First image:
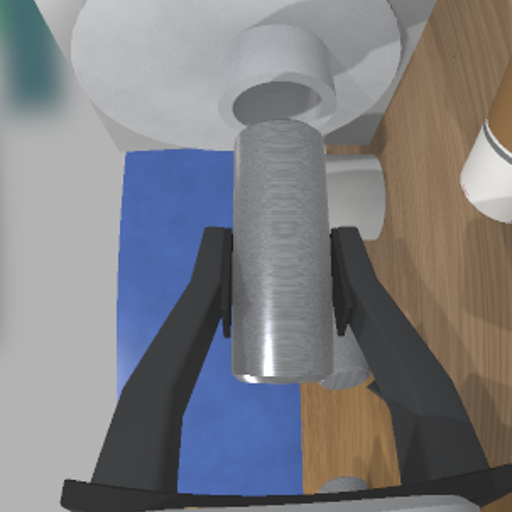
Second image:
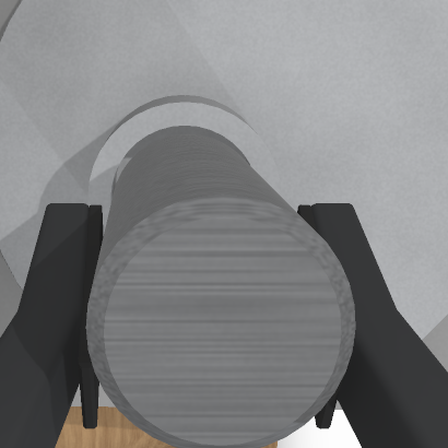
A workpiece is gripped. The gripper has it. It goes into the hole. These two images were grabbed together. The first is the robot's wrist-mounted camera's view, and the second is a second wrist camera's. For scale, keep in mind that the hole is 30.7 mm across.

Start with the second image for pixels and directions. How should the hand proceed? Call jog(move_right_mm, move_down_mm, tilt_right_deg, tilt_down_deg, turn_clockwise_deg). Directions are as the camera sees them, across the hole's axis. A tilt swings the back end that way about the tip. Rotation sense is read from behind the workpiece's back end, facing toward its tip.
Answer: jog(-0.2, 0.6, -2, 2, 0)
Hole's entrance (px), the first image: [277, 108]
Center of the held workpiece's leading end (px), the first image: [279, 137]
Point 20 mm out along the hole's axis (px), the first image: [281, 161]
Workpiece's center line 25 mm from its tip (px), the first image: [280, 210]
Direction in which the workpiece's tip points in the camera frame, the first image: [0.00, -0.96, 0.29]
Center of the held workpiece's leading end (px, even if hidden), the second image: [186, 207]
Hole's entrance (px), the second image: [184, 198]
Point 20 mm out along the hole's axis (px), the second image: [186, 220]
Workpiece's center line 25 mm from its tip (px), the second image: [194, 234]
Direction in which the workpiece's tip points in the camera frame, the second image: [0.00, -0.16, 0.99]
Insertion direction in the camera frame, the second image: [0.03, -0.19, 0.98]
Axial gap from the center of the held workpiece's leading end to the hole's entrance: 11.2 mm
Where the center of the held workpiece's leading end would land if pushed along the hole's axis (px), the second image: [185, 196]
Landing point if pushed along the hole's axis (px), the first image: [277, 109]

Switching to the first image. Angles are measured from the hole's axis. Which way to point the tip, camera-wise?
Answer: Away from the camera.

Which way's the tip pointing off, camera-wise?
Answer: Toward the camera.

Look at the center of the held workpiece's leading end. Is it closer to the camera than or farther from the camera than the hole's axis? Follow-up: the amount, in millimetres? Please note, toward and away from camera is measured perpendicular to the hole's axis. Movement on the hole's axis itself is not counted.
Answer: 0.5 mm farther
